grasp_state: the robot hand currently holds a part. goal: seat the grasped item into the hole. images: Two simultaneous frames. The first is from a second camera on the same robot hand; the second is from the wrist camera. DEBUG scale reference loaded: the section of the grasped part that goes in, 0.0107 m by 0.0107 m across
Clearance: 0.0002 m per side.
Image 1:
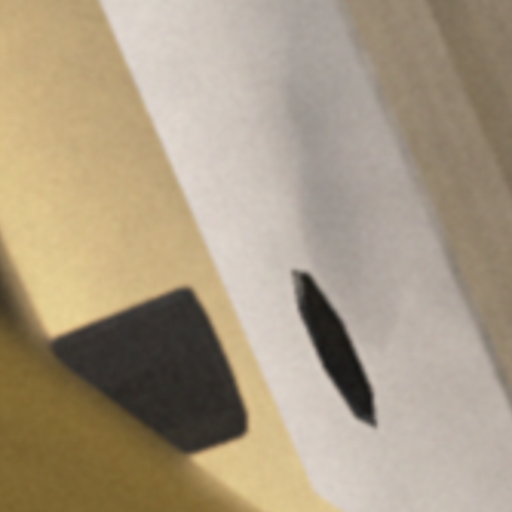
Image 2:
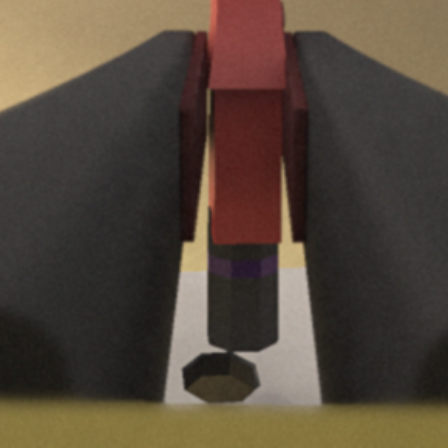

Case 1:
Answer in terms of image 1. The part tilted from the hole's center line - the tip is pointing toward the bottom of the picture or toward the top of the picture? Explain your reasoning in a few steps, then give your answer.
Tip at [219, 357]
10 mm back along its center line: [87, 407]
If it were straight, that would be at [87, 413]
The difference has a component of 6.3 px toward the top of the picture
At about 14.02 px/mm, that's 6.3 / 14.02 = 0.4 mm
Its back end leans asin(0.4 / 10) = 2° that way, so its tip points toward the bottom of the picture
Answer: down
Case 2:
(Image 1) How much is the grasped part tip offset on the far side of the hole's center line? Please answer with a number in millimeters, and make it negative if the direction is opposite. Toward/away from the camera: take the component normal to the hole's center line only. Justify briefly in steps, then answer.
Image 1: tip at [219, 357], hole at [333, 347]
Image 2: tip at [242, 338], hole at [220, 376]
Let g be the gap along the axis, d the offset away from image 1's camera, and s the offset downward in image 1
s ≈ -2.4 mm
In image 1 it looks 7.1 mm out along the axis: 0.98 g + 0.21 d = 7.1
In image 2 it looks 5.3 mm out along the axis: 0.8 g + 0.57 d - 0.2 s = 5.3
Solving: g = 7.8 mm, d = -2.4 mm
Answer: -2.4
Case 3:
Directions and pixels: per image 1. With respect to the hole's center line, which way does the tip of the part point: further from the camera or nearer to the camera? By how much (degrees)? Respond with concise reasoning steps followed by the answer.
If it were straight, the part would be seen about 82° from end-on
It's seen about 95° from end-on
Its back end leans 95 - 82 = 13° further from the camera, so its tip points nearer to the camera
Answer: nearer, 13°
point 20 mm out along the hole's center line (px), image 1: [71, 457]
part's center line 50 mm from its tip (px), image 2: [243, 13]
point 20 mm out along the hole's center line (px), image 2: [225, 260]
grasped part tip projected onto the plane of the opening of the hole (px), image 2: [240, 383]
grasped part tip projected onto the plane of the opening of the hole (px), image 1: [325, 313]
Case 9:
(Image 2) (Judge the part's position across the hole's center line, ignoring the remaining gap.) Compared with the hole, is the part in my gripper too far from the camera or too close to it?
It's too close to the camera.
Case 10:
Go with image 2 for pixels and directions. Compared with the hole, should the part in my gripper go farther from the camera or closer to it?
It should go farther from the camera.
